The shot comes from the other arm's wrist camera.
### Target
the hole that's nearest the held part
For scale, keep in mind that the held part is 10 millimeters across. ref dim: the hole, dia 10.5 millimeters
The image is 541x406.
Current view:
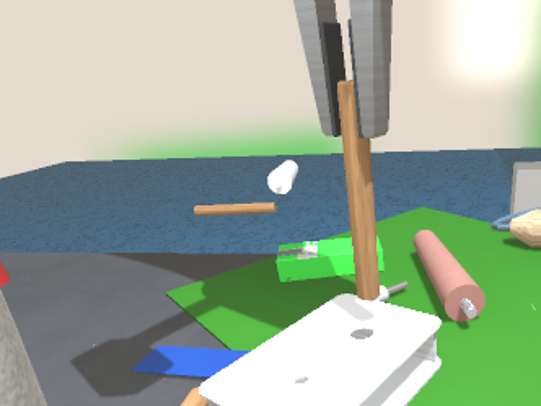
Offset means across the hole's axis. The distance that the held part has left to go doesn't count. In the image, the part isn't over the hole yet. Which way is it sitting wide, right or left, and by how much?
Right, 5 mm
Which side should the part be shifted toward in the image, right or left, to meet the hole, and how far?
Left, 5 mm
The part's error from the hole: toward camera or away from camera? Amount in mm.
Away from camera, 9 mm.
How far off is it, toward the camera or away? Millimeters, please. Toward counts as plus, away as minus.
-9 mm
